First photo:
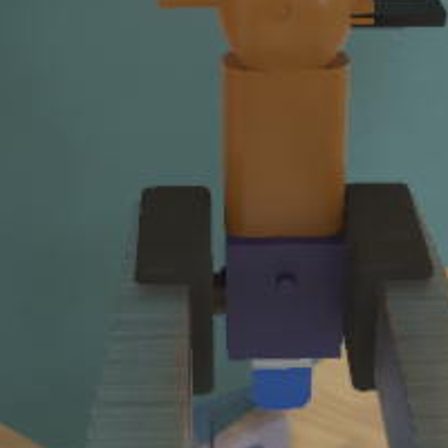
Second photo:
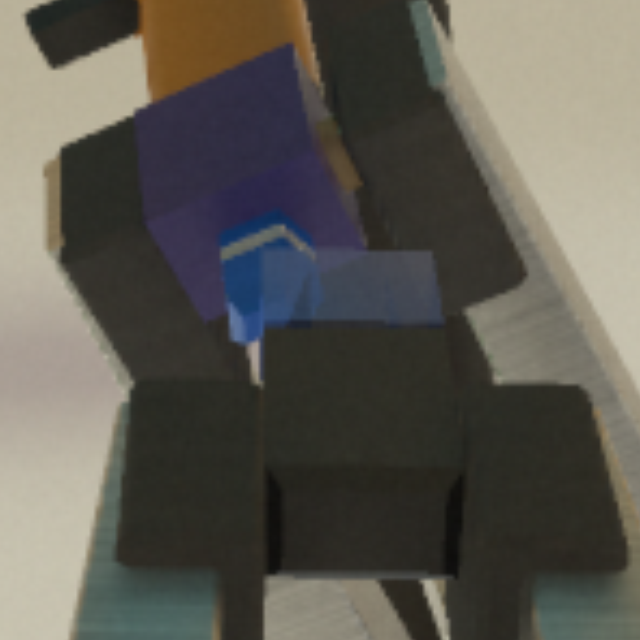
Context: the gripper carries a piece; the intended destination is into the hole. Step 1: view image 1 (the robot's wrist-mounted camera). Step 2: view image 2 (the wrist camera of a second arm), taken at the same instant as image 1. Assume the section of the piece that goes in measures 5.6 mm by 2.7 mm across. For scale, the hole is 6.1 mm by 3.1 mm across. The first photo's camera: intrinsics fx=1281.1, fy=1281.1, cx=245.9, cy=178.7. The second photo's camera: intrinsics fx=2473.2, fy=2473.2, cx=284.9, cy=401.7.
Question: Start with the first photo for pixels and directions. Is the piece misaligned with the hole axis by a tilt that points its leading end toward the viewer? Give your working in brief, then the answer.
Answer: Leading end at [281, 403]
30 mm back along its center line: [284, 115]
If it were straight, that would be at [287, 150]
The difference has a component of 40.8 px away from the viewer
At about 6.89 px/mm, that's 40.8 / 6.89 = 5.9 mm
Its back end leans asin(5.9 / 30) = 11° that way, so its leading end points toward the viewer
=> Yes
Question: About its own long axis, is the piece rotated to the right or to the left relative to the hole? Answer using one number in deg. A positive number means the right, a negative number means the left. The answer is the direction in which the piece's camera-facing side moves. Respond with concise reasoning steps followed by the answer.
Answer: Across its leading end, its midline runs from [261, 404] to [300, 403]
Matched to the hole, that would run from [263, 409] to [297, 398]
So it's rolled about 26° to the left
=> -26
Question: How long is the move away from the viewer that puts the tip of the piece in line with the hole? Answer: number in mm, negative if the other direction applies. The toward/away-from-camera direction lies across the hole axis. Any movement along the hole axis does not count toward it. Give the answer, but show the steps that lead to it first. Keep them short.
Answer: The first photo: leading end at [281, 403], hole at [234, 413]
The second photo: leading end at [270, 320], hole at [345, 297]
Let g be the gap along the axis, d the offset away from the first photo's camera, and s the offset to the right in the first photo
s ≈ 4.5 mm
In the first photo it looks 0.9 mm out along the axis: 0.67 g + 0.74 d - 0.02 s = 0.9
In the second photo it looks -4.1 mm across the axis (right is positive): -0.38 d - 0.92 s = -4.1
Solving: g = 1.6 mm, d = -0.1 mm
=> 0.1
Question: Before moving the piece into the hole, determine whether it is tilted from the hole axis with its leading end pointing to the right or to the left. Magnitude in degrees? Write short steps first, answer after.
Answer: Leading end at [281, 403]
30 mm back along its center line: [284, 115]
If it were straight, that would be at [287, 150]
The difference has a component of 1.6 px to the left
At about 11.95 px/mm, that's 1.6 / 11.95 = 0.1 mm
Its back end leans asin(0.1 / 30) = 0° that way
=> 0°
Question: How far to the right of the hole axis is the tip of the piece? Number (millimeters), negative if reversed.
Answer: 4.5
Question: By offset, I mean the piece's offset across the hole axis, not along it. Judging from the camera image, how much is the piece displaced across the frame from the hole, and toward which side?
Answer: 4.5 mm toward the right
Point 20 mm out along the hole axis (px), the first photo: [233, 256]
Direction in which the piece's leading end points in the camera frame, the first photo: [0.00, 0.90, 0.44]
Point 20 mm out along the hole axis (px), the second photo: [333, 151]
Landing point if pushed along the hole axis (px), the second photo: [270, 332]
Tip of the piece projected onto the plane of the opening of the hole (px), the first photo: [280, 414]
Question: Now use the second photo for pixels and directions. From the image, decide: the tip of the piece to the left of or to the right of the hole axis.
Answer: Left
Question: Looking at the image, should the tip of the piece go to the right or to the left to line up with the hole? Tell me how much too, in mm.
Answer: 4.1 mm right
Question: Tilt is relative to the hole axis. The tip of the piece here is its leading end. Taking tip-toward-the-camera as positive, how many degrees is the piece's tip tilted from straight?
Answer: -10 degrees
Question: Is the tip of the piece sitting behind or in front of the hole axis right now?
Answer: Behind
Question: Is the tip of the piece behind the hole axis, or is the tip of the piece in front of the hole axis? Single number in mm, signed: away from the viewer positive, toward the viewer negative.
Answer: 1.9
